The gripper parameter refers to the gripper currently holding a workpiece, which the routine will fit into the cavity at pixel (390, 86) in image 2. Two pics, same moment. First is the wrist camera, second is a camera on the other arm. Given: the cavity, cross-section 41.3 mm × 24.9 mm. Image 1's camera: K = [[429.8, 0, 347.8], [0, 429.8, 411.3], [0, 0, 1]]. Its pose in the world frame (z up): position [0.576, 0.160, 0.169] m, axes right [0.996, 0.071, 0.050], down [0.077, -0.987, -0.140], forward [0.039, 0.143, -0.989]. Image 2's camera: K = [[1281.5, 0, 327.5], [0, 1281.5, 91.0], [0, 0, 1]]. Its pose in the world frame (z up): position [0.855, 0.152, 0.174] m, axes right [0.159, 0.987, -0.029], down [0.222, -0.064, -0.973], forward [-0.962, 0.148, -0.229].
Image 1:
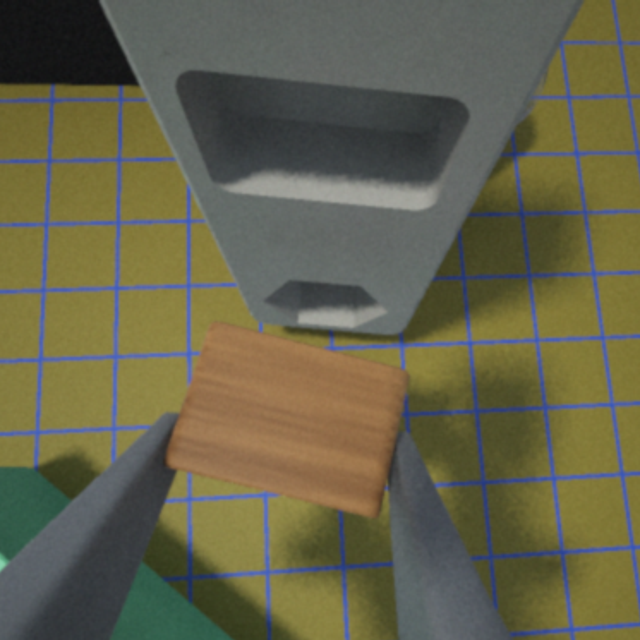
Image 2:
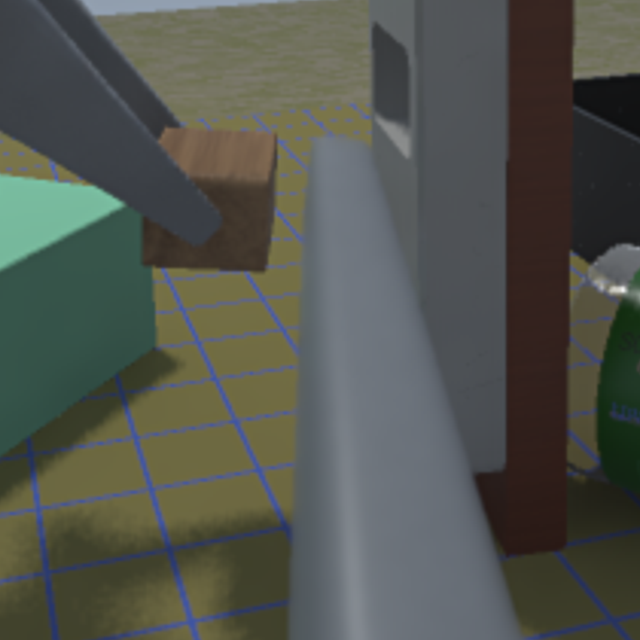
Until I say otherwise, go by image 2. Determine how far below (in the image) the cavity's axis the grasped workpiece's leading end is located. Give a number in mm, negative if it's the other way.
24.1

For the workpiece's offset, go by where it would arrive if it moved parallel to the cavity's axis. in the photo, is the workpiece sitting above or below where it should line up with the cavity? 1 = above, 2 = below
2

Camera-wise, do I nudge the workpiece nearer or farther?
nearer

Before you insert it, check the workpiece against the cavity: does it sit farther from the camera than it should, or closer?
Farther

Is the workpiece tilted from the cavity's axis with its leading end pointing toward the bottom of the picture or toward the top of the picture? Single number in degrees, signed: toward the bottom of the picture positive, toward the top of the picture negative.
6.8

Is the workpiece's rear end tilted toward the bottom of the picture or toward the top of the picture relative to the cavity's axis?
up

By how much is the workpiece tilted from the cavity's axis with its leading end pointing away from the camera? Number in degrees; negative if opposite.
-8.2

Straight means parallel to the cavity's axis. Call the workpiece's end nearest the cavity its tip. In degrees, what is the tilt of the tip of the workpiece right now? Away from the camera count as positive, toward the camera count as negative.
-8.2°
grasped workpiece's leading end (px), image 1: x=311, y=363
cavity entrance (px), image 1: x=324, y=153
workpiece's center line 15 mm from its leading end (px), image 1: x=292, y=432
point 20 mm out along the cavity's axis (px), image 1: x=314, y=269
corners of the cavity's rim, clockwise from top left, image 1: x=166, y=66, x=478, y=100, x=432, y=211, x=215, y=190
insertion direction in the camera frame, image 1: [0.07, -0.99, 0.14]
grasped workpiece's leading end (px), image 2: x=272, y=199
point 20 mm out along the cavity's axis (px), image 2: x=304, y=92
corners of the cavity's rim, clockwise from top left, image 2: x=371, y=18, x=409, y=51, x=410, y=163, x=374, y=117
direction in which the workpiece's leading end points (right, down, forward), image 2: [1.00, 0.05, 0.00]
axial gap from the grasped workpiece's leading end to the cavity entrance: 28.4 mm
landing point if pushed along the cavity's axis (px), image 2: x=391, y=190
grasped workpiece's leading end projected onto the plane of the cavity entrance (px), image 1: x=322, y=237
